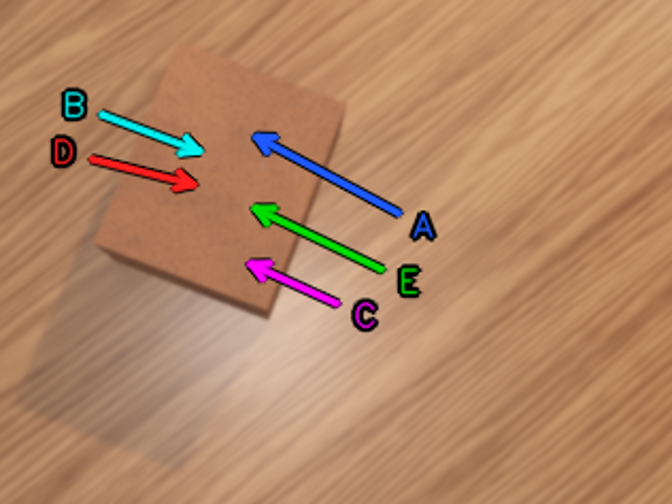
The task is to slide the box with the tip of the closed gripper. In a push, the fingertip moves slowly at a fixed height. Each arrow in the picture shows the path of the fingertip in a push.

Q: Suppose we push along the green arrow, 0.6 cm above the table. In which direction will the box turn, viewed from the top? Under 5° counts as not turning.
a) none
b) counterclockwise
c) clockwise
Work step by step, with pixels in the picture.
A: The push goes from (381, 269) to (255, 208).
In the picture, it goes mostly left.
The center of mass is at (225, 185). Projected to the push's height, it's at (228, 195).
The push's line passes through the center of mass.
Pushing left, through the center of mass, slides it with almost no turn.
Answer: a
